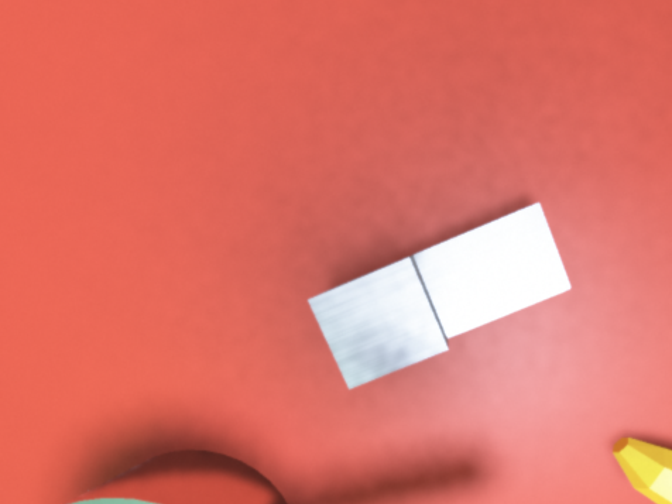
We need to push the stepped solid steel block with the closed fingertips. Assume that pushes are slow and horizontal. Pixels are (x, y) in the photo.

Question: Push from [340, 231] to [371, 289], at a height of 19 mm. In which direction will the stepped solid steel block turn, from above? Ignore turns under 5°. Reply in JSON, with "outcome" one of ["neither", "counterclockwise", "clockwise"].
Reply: {"outcome": "counterclockwise"}
